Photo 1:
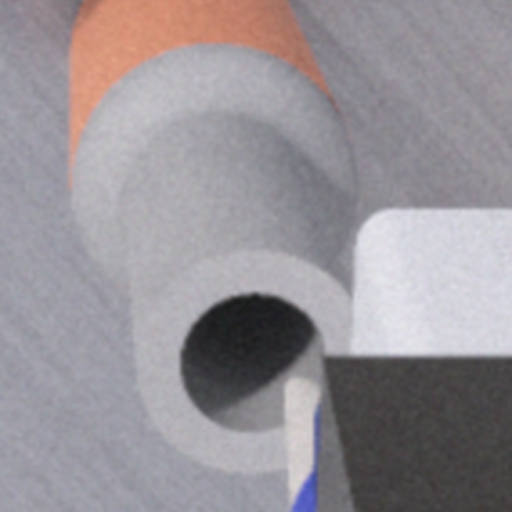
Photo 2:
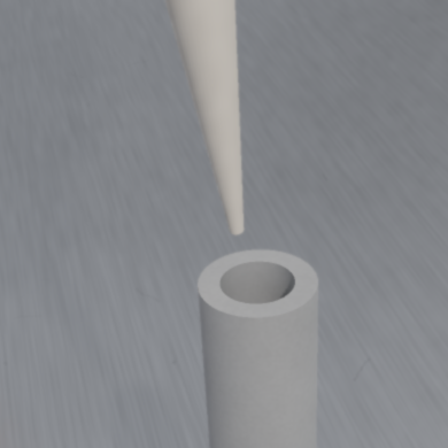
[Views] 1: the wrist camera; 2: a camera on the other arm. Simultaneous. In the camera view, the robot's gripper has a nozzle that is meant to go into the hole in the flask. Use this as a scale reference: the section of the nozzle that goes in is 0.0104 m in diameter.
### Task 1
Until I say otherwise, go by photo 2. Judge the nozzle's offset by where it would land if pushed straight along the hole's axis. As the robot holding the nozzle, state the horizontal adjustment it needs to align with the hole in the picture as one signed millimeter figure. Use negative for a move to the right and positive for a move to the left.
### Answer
-2.7 mm
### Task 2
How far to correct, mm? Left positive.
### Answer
-2.7 mm
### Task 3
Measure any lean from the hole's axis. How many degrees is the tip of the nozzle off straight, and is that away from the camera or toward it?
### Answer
8°, away from the camera
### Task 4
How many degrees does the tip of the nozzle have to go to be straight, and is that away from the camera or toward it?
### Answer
8°, toward the camera
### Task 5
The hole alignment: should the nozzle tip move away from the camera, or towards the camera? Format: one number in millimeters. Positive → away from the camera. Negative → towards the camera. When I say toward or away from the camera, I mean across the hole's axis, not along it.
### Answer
-0.5
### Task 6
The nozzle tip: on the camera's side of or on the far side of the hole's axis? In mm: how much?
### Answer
Far side, 0.5 mm
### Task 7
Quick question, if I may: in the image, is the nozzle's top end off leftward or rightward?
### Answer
It is off 5° leftward.
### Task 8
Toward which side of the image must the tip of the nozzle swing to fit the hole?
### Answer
Left
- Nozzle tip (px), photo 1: (298, 390)
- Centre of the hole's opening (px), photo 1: (253, 363)
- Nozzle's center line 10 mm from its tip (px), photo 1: (312, 413)
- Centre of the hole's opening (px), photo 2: (257, 282)
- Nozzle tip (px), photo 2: (236, 230)
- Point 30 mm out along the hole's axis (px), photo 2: (251, 95)
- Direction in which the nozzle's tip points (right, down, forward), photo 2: [0.19, 0.71, 0.67]
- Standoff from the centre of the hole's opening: 9.0 mm
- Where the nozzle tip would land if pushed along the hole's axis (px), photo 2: (239, 280)
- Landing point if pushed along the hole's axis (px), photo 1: (288, 353)
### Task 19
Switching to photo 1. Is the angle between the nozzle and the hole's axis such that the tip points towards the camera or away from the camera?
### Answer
Away
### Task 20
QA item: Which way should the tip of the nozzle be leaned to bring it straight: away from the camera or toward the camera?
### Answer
The tip should be leaned 9° toward the camera.
